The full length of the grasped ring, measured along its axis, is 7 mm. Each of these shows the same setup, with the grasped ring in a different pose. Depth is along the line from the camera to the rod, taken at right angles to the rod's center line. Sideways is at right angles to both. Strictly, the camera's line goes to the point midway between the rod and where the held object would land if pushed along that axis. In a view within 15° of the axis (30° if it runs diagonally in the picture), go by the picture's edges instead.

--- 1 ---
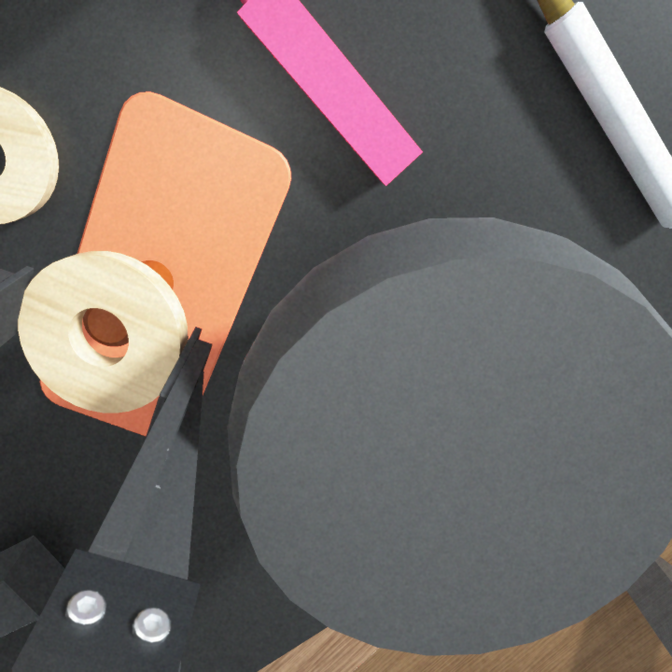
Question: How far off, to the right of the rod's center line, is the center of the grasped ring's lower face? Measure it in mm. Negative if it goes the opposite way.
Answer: 1.4
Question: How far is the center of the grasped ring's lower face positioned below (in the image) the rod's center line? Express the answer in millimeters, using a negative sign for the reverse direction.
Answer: 0.7
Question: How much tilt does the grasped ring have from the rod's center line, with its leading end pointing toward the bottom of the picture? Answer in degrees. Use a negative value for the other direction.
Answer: 3
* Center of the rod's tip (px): [108, 324]

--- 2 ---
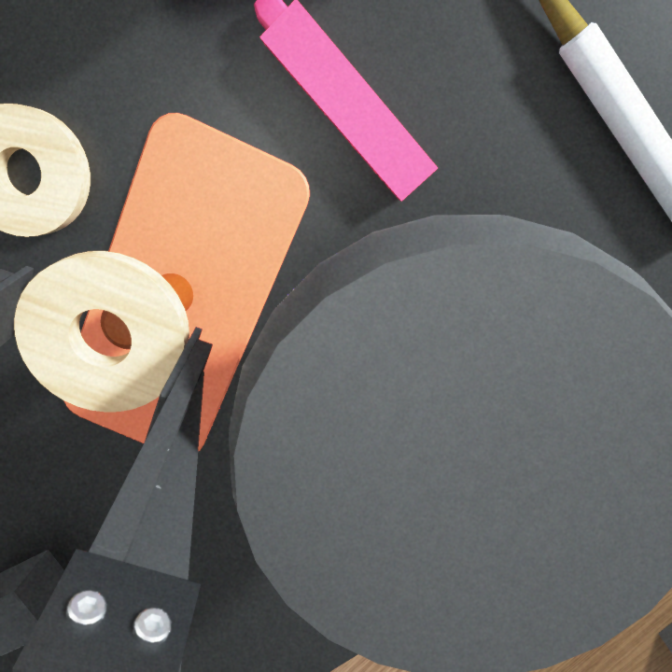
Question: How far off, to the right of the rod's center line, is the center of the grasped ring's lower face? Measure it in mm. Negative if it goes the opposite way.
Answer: -1.4
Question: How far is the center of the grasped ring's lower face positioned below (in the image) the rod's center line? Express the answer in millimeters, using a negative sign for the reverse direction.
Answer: -0.7
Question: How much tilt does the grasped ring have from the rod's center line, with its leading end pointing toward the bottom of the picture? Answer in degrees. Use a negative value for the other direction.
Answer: -5
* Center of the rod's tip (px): [124, 325]

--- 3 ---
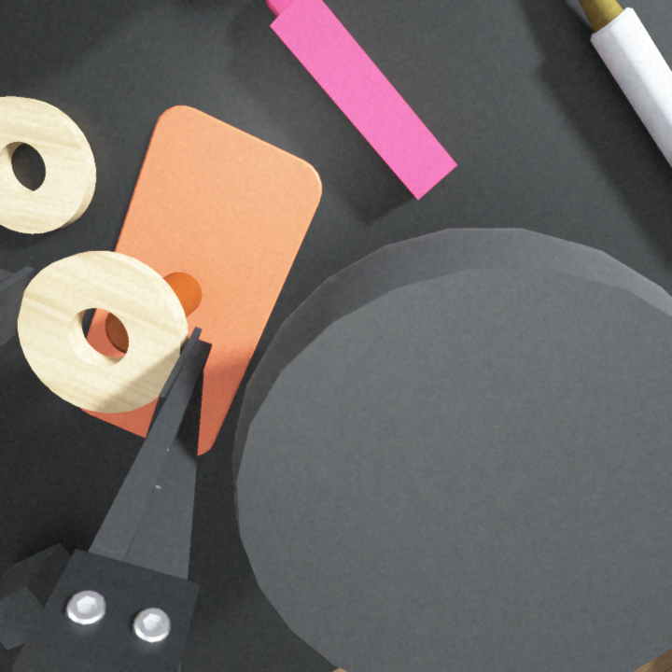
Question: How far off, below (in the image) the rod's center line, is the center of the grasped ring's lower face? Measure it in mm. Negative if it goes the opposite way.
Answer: -3.3
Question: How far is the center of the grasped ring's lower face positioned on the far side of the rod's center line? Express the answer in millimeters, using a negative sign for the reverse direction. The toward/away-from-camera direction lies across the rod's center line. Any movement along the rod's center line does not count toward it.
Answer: 2.7
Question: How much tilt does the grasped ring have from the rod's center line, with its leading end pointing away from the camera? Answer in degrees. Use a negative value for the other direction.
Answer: 0
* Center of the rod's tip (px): [128, 332]

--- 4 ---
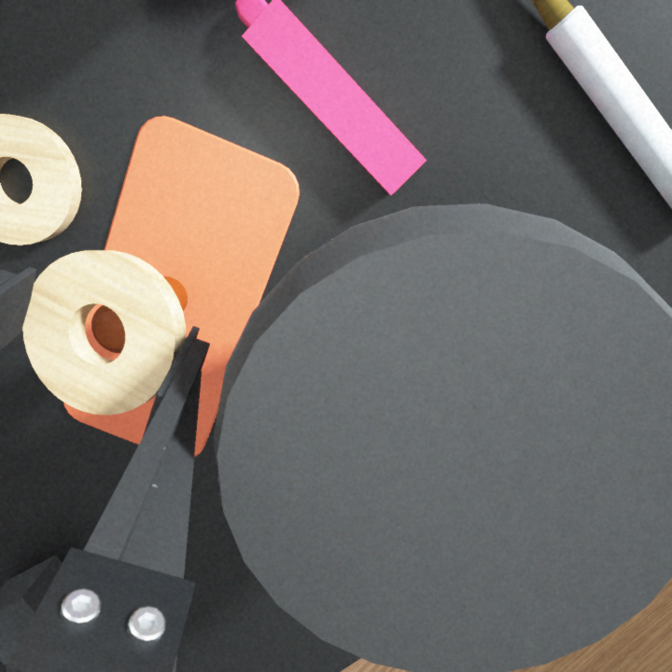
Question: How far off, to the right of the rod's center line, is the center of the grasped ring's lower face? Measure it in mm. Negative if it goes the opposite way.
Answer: 2.2
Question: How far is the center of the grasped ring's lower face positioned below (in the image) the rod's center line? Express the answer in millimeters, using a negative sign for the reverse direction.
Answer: -1.5
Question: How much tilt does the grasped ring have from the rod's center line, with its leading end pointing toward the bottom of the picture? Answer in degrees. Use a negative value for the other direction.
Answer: 7
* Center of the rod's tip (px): [114, 330]

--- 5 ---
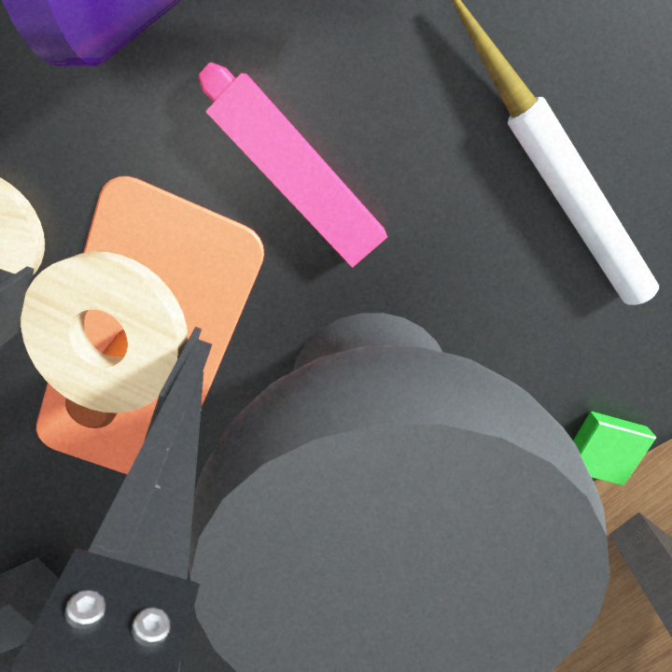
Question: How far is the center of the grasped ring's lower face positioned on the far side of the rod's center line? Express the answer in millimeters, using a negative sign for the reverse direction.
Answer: -30.1
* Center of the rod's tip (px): [88, 411]

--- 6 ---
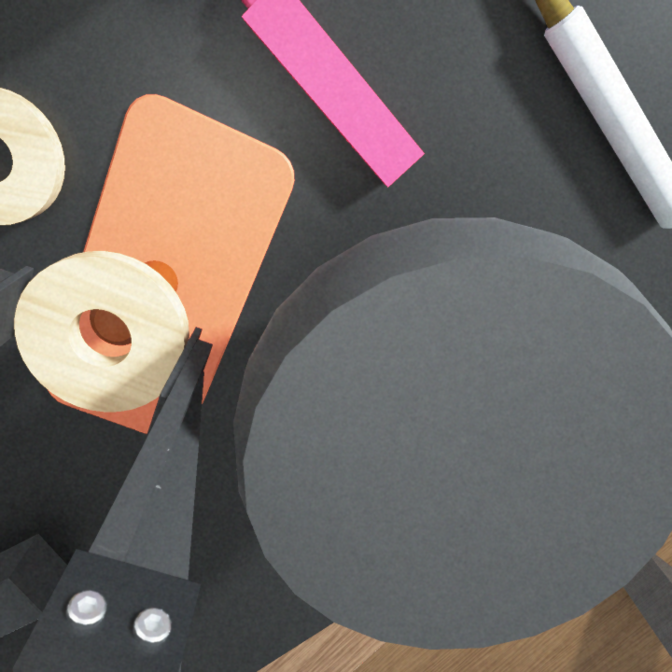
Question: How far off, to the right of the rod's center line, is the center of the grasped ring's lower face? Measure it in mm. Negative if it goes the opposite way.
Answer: 0.1
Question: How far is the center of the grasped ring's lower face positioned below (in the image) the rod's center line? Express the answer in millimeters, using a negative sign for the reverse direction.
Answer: 0.1
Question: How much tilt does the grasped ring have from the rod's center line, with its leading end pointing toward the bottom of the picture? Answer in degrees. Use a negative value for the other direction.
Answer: 0
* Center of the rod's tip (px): [114, 323]

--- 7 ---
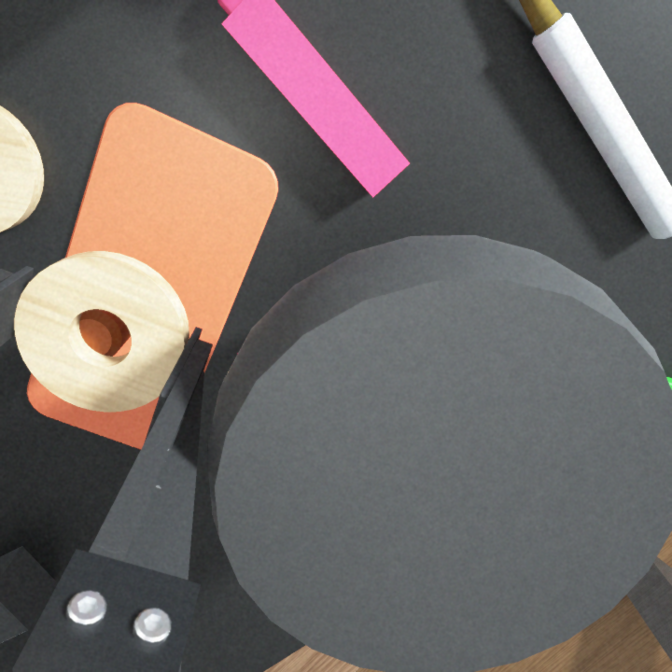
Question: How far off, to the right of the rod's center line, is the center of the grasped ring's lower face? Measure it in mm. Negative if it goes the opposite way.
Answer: 5.3
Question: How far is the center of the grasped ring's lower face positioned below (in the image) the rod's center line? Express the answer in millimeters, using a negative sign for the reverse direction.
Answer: -2.7
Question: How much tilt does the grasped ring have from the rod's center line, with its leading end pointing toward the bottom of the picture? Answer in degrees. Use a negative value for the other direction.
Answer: 0
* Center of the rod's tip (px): [90, 338]
